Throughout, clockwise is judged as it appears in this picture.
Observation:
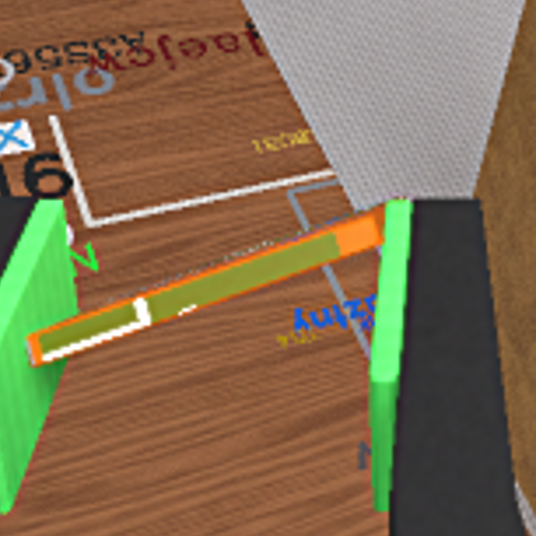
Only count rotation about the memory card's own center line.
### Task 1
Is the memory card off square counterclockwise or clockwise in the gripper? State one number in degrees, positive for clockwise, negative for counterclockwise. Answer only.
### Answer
-19

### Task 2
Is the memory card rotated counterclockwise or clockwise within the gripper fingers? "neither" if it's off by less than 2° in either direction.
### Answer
Counterclockwise
